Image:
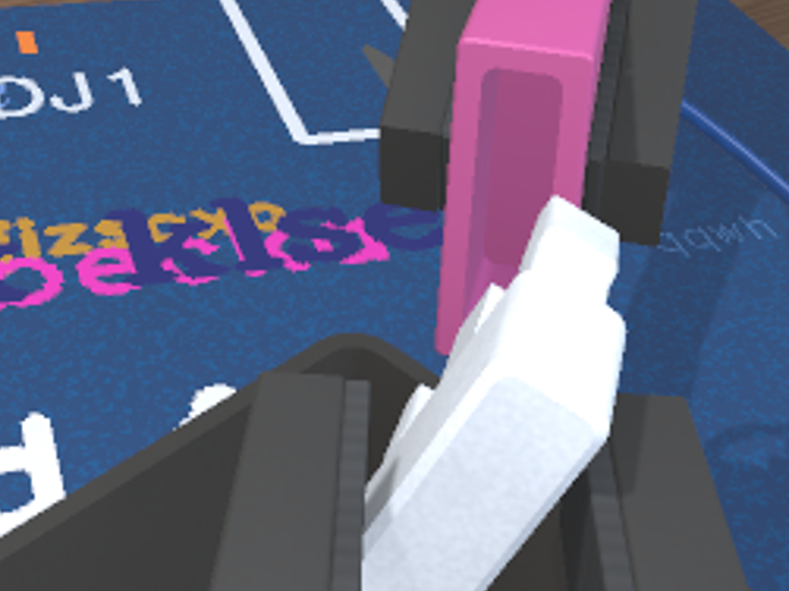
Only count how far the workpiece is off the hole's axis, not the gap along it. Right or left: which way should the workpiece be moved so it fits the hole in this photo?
left

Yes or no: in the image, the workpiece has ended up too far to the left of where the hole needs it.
No

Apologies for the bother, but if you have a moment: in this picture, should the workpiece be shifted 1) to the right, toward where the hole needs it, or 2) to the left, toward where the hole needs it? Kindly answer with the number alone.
2

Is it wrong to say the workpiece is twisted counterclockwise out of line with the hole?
Yes

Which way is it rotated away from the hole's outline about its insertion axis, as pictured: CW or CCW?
CW

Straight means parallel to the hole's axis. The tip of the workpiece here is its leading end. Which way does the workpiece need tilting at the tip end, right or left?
Left

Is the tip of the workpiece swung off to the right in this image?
Yes.

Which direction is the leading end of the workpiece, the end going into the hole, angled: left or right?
right

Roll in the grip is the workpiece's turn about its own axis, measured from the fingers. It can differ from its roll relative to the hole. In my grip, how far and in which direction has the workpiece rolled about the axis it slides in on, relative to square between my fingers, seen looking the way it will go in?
25° clockwise

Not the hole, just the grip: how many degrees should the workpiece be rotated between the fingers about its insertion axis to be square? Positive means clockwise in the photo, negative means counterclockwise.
-25°
